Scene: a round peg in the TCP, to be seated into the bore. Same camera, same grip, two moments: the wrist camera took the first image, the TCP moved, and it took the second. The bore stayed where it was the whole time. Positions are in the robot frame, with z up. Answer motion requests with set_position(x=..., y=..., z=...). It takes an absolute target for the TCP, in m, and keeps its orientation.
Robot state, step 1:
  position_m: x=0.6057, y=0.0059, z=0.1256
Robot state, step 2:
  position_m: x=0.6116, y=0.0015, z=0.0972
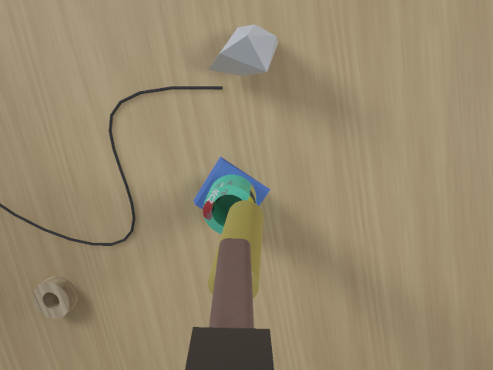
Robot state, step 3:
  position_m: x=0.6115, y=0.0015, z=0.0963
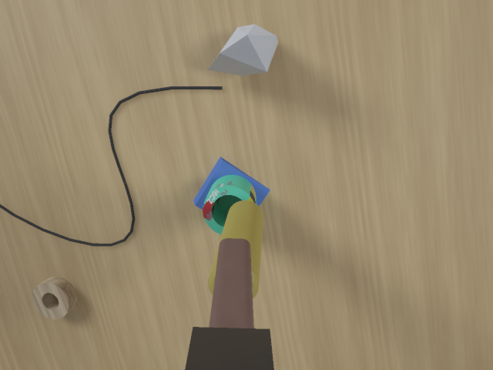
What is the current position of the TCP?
x=0.6115, y=0.0015, z=0.0963

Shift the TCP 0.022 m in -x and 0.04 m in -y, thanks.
set_position(x=0.5895, y=-0.0385, z=0.0963)

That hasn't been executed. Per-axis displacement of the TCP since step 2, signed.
x=-0.0001, y=0.0000, z=-0.0009
